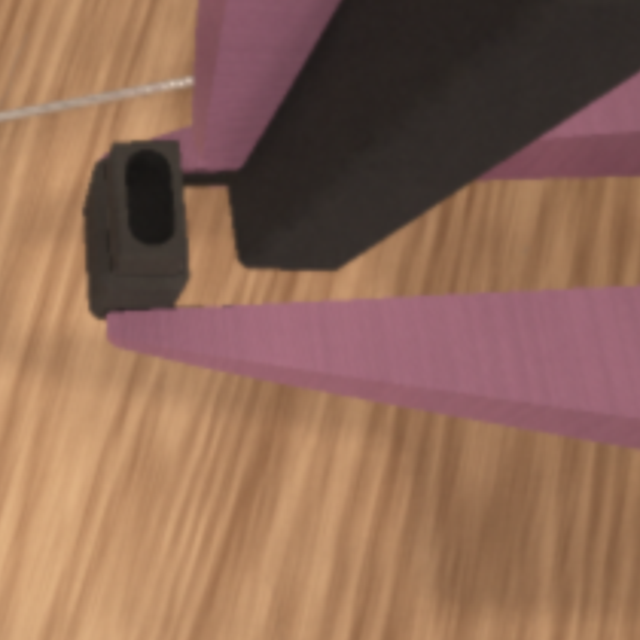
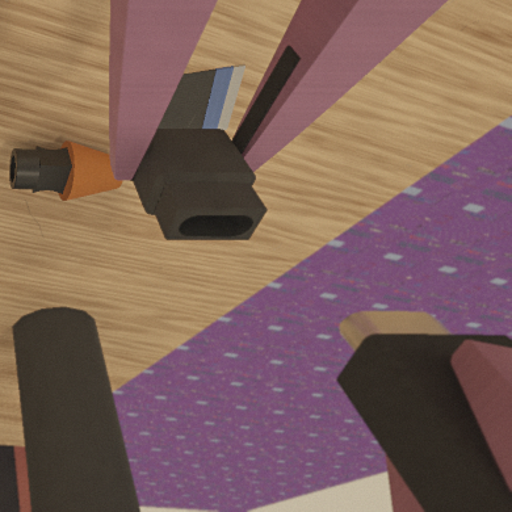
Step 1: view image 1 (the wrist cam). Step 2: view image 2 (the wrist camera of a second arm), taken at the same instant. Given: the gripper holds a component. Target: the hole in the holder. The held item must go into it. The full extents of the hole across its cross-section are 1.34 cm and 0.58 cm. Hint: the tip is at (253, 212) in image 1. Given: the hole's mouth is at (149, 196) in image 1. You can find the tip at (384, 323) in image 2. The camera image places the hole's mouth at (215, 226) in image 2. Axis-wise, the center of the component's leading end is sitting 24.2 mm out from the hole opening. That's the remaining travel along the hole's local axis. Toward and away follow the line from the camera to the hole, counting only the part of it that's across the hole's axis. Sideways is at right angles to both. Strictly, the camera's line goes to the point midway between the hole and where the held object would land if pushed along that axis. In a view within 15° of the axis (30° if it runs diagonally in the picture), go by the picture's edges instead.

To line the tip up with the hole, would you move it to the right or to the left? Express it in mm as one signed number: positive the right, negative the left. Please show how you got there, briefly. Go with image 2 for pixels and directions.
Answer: Tip at (384, 323), hole at (215, 226)
Gap along the axis ≈ 24.2 mm
Pushed straight in, it lands at (296, 203)
Its miss has a component of 81.2 px to the right
Scale that way ≈ 6.25 px/mm
Offset = 81.2 / 6.25 = 13.0 mm
Final answer: -13.0
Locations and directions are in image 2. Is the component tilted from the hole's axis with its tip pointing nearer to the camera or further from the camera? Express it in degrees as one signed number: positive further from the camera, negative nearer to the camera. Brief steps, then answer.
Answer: If it were straight, the component would be seen about 66° from end-on
It's seen about 59° from end-on
Its tail end leans 66 - 59 = 7° nearer to the camera, so its tip points further from the camera
Final answer: 7
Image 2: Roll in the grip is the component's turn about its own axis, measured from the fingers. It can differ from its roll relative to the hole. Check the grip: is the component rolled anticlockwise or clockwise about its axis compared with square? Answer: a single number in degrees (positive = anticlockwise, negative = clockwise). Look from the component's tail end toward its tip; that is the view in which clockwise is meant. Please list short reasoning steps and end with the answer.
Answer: Across its tip, its midline runs from (376, 334) to (392, 311)
Square in the fingers, that would run from (376, 334) to (392, 311)
So it's rolled about 0°
Final answer: 0
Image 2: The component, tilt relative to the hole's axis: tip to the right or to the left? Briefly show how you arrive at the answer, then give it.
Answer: Tip at (384, 323)
10 mm back along its center line: (442, 385)
If it were straight, that would be at (435, 392)
The difference has a component of 8.8 px to the right
At about 9.95 px/mm, that's 8.8 / 9.95 = 0.9 mm
Its tail end leans asin(0.9 / 10) = 5° that way, so its tip points to the left
Final answer: left
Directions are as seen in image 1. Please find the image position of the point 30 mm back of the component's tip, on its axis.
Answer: (405, 60)
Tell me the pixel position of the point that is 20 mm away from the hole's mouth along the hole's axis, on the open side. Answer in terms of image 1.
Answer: (177, 126)
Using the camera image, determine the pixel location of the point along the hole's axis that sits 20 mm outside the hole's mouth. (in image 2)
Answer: (266, 320)
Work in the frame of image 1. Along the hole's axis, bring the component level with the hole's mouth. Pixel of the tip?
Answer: (206, 286)
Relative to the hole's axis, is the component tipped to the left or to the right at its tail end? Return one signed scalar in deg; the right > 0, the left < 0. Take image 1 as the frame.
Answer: 8
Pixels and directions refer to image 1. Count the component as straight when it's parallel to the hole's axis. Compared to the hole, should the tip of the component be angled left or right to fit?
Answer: Right.
